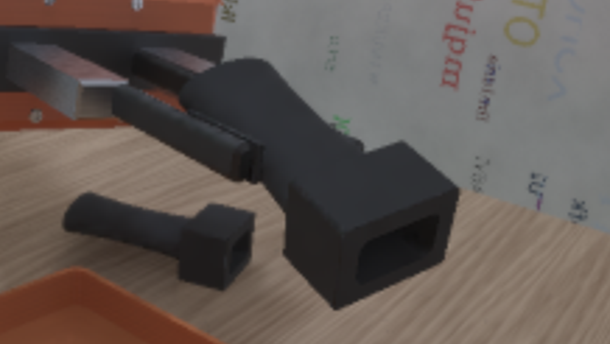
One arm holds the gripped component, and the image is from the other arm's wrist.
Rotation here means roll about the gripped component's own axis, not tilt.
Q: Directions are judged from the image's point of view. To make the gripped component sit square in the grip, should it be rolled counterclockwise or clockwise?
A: clockwise
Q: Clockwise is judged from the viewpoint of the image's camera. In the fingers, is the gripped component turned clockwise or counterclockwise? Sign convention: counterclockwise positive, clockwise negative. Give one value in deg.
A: +17
